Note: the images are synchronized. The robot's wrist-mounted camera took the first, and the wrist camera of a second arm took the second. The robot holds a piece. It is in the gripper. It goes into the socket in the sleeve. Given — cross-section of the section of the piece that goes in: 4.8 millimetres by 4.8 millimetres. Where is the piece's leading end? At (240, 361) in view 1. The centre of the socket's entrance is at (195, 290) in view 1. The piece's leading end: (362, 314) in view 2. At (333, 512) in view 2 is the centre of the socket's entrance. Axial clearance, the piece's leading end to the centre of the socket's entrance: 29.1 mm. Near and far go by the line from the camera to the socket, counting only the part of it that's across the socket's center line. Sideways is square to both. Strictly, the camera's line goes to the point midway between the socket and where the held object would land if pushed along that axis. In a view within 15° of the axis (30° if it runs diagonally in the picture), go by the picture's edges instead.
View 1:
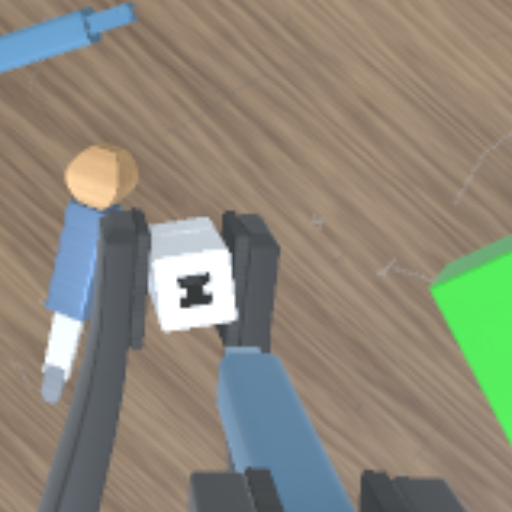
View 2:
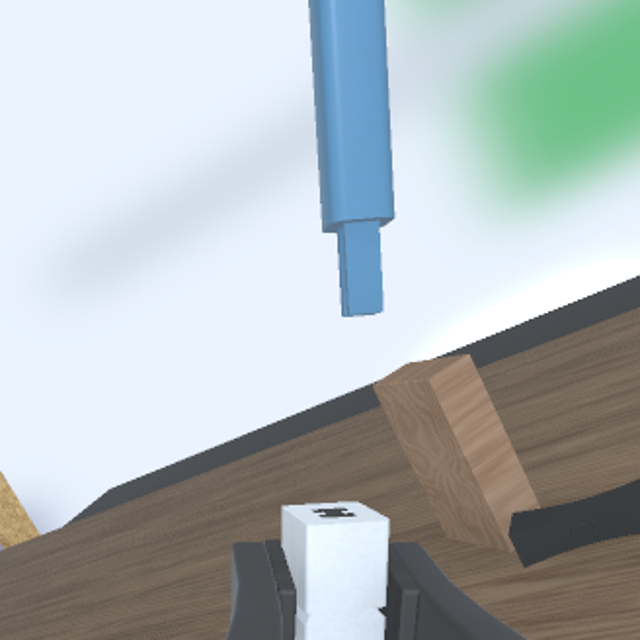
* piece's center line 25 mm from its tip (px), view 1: (260, 413)
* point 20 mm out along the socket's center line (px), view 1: (212, 328)
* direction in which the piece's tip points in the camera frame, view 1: [0.03, -0.26, 0.96]
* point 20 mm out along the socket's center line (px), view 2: (337, 379)
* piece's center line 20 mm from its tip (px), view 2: (354, 166)
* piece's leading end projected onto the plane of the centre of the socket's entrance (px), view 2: (356, 515)
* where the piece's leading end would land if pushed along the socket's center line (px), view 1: (212, 302)

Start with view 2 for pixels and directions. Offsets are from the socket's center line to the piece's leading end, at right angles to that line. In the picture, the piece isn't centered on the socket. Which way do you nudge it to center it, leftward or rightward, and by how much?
Leftward, 3.3 mm

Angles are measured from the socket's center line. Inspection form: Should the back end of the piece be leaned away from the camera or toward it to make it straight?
The back end should be leaned 3° toward the camera.

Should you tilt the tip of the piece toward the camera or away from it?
away

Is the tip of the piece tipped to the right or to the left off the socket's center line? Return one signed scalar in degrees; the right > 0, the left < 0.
5

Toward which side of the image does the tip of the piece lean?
Right

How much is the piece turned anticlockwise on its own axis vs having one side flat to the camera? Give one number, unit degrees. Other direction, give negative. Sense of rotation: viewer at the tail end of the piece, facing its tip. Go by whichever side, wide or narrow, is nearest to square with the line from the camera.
14

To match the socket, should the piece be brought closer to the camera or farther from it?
Farther

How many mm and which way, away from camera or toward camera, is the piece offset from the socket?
1.4 mm toward the camera.
